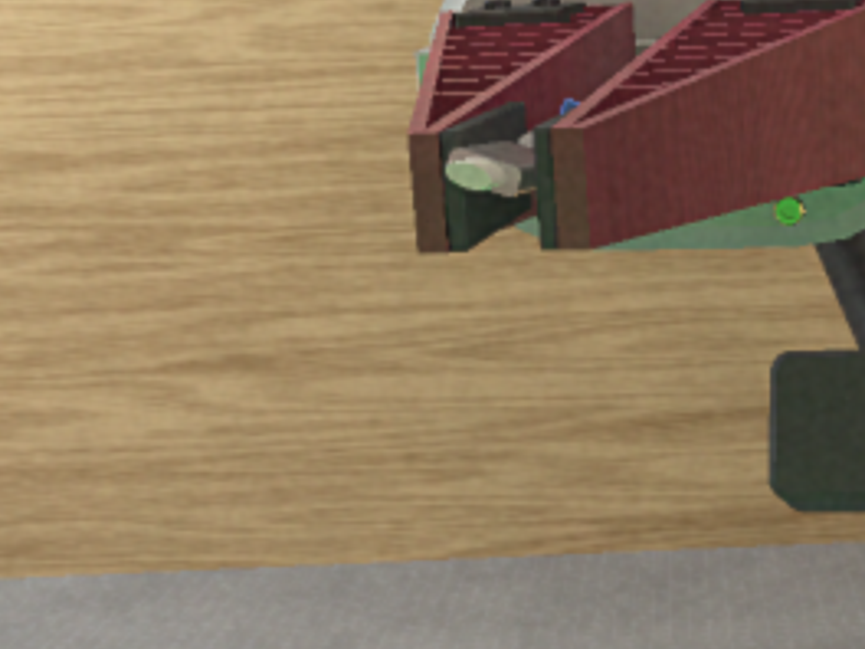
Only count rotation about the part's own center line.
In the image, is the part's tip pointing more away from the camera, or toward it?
toward
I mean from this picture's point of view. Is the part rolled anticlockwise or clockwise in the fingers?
clockwise
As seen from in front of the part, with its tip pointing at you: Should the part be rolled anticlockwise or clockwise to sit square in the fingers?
anticlockwise
